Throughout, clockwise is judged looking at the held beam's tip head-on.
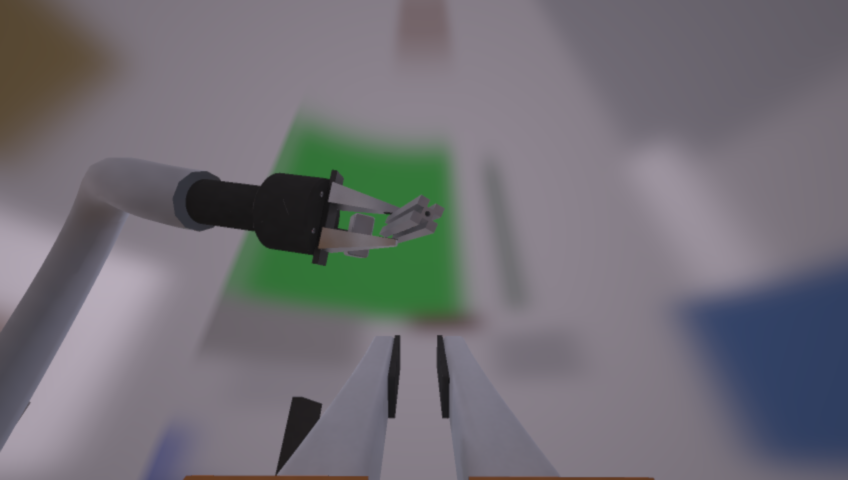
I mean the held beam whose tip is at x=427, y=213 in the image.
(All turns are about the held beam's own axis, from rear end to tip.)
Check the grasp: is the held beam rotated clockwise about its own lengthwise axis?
Yes

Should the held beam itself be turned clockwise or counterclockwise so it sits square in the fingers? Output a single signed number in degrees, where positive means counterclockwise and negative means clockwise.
16.0
